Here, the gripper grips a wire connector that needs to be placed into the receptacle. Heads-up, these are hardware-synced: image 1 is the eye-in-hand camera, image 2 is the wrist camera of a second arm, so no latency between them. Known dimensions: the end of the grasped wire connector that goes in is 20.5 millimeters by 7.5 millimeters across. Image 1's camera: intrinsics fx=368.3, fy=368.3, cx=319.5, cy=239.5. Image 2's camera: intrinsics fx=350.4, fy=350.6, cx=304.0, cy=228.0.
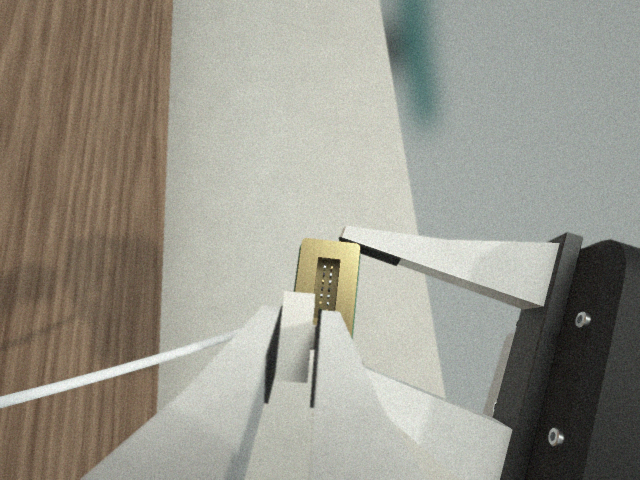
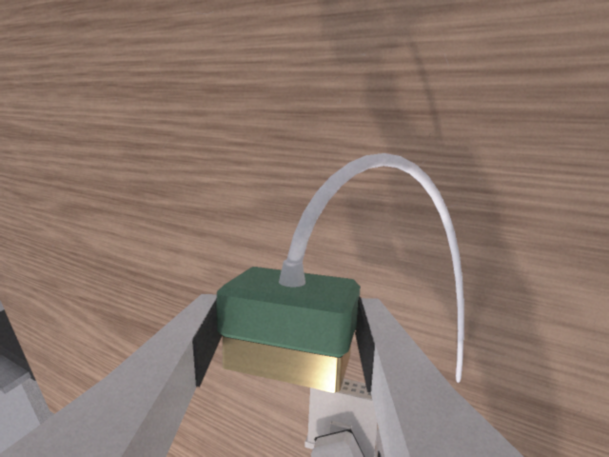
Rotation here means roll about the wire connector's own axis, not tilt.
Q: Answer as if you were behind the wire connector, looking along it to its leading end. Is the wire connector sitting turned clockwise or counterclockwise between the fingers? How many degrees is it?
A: 0°
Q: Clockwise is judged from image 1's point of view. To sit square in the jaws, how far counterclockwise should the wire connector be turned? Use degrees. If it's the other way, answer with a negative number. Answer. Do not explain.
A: 0
